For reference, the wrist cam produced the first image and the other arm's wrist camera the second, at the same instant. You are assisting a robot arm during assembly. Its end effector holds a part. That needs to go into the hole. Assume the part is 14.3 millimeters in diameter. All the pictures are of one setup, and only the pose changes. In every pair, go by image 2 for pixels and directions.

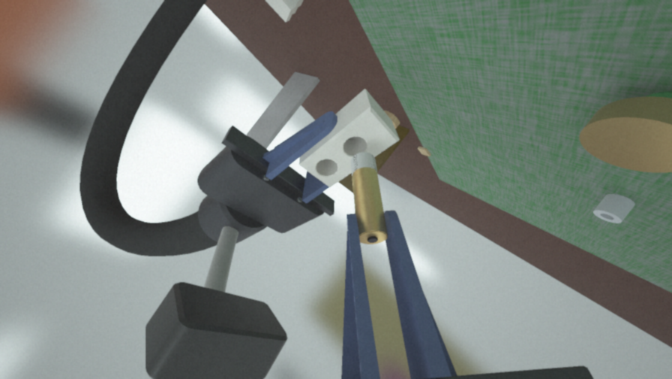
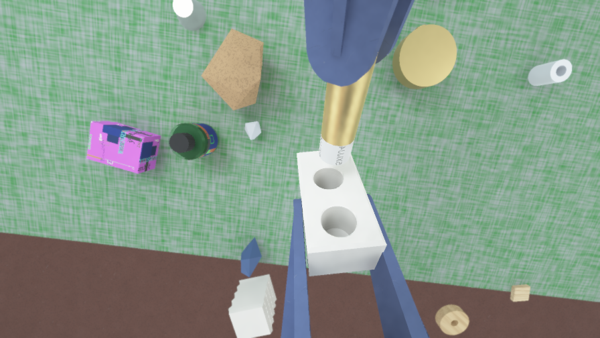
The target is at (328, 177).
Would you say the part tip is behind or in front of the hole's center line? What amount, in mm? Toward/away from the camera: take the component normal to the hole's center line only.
2.5 mm behind
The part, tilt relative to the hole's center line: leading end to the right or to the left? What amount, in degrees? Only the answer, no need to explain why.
5° left
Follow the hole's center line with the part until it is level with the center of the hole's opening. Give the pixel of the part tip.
(332, 174)
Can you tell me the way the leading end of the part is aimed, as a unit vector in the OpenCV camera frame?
[-0.02, 0.66, 0.75]
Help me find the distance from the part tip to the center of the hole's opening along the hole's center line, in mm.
12.8

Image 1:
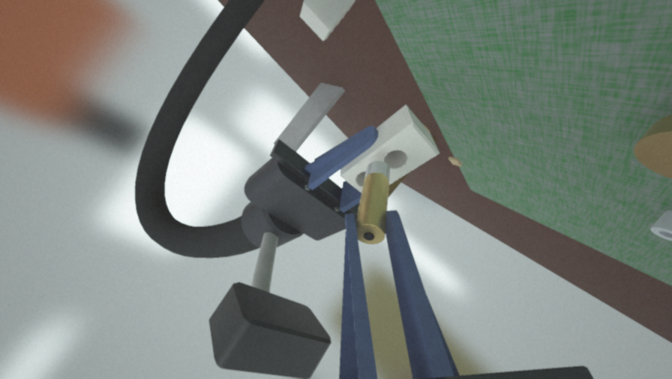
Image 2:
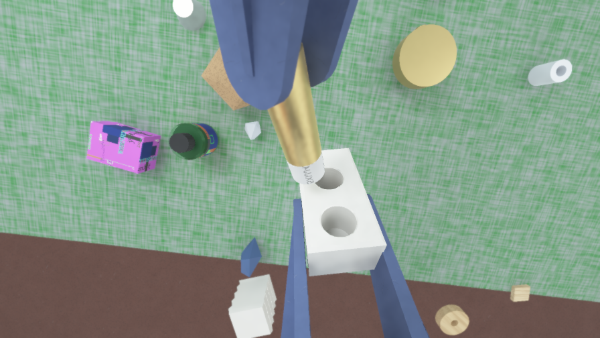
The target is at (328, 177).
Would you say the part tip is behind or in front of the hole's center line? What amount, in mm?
9.0 mm in front
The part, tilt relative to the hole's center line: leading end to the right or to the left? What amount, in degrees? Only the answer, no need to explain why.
8° right
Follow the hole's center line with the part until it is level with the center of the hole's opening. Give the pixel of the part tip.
(309, 191)
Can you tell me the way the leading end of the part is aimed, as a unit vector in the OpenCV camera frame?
[0.20, 0.62, 0.76]
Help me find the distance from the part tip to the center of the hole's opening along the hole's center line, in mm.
13.1

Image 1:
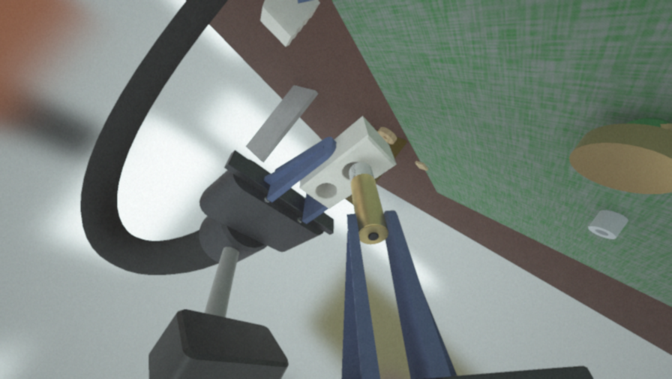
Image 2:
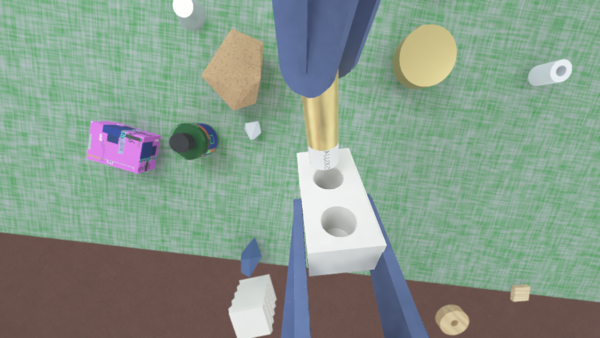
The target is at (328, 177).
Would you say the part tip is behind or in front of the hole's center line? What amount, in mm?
5.3 mm behind
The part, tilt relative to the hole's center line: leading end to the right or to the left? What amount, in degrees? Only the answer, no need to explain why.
4° right
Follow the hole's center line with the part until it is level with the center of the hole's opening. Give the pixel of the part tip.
(323, 169)
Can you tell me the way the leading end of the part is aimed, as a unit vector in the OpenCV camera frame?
[0.12, 0.73, 0.67]
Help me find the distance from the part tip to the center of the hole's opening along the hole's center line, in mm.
6.2

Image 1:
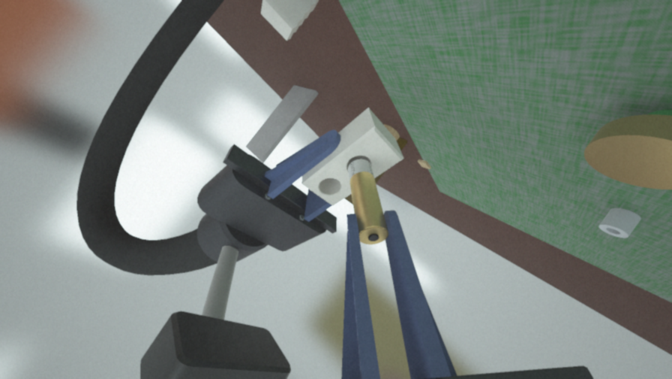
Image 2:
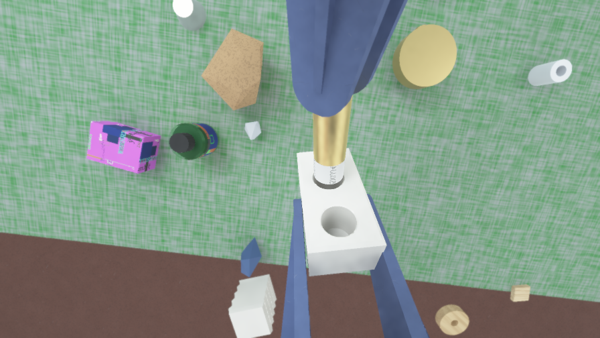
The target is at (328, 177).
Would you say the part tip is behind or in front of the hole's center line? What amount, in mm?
0.0 mm
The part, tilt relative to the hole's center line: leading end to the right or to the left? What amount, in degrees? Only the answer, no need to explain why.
0°
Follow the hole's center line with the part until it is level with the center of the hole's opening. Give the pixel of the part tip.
(328, 177)
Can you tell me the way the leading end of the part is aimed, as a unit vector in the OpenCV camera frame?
[0.06, 0.72, 0.69]
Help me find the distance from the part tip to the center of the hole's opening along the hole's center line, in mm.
2.3
